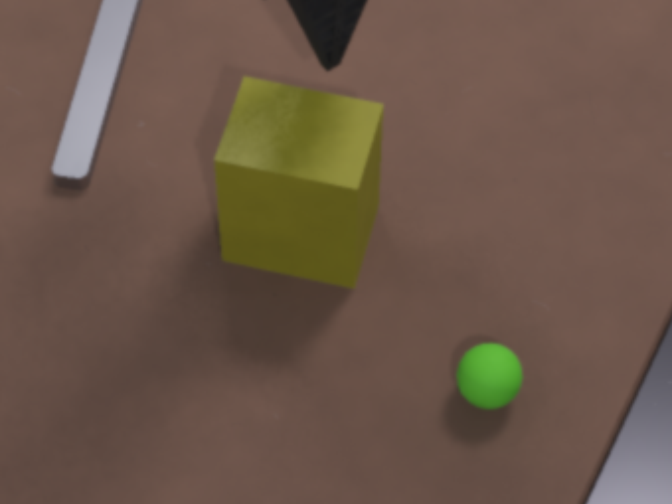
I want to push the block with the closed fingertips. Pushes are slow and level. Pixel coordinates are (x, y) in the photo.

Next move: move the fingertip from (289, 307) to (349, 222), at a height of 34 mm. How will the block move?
It slides, and turns counterclockwise by about 40° (seen from above).
